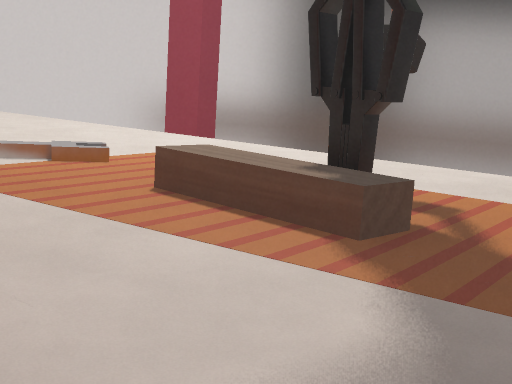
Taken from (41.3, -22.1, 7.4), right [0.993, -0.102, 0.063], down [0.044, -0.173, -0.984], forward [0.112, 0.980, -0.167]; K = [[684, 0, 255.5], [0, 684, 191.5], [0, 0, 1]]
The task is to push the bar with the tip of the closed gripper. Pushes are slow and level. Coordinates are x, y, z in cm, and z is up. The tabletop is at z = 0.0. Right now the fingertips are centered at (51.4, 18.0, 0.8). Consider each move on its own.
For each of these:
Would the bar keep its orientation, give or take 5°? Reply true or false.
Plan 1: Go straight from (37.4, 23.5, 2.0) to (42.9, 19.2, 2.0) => true
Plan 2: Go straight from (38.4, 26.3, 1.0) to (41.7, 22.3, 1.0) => true
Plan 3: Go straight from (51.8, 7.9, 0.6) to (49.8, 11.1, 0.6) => true
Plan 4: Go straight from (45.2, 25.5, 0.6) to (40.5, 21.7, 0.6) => false
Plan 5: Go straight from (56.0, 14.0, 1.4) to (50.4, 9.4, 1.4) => false
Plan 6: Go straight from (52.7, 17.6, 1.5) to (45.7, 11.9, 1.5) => false
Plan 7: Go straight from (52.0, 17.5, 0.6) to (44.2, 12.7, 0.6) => false
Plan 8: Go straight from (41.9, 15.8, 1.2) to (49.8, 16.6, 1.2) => true
